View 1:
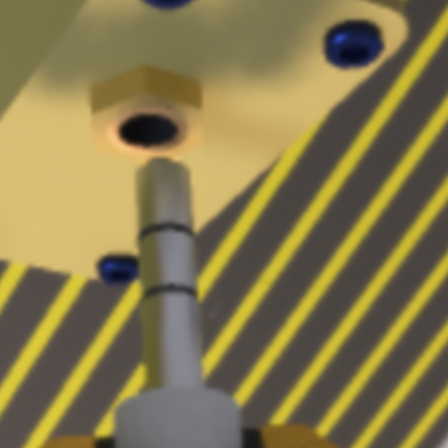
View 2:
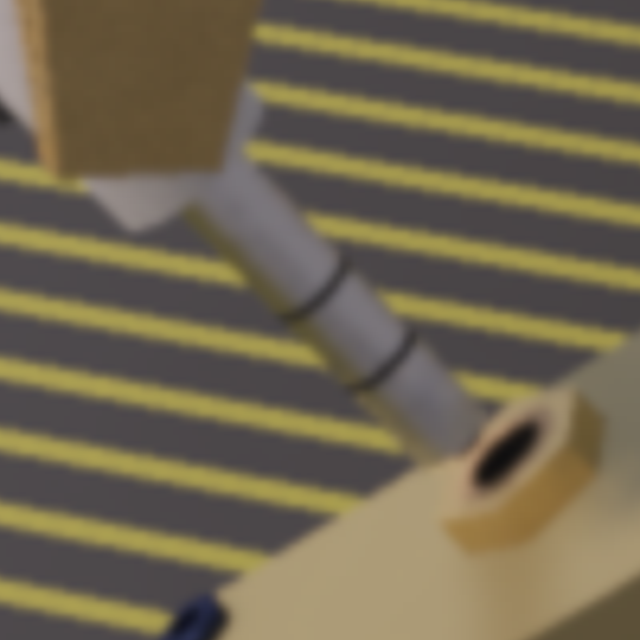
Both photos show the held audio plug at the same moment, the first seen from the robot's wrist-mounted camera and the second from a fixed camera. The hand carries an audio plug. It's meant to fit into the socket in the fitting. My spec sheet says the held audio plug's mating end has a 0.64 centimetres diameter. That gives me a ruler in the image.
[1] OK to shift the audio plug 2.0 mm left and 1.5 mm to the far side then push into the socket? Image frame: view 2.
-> Not yet. That move goes the wrong way. Shift the audio plug 2.0 mm right and 1.5 mm to the far side. Then slide it straight in.
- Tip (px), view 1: [161, 167]
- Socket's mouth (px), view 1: [147, 131]
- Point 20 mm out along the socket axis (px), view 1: [156, 289]
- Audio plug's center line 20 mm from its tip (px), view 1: [171, 326]
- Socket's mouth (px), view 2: [505, 454]
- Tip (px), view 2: [460, 446]
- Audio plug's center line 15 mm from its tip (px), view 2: [328, 305]
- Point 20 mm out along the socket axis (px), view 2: [330, 267]
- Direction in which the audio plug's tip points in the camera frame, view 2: [0.64, 0.65, 0.41]
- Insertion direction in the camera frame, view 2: [0.64, 0.65, 0.41]
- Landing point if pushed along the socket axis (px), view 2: [490, 478]
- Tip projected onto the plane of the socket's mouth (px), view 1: [160, 140]
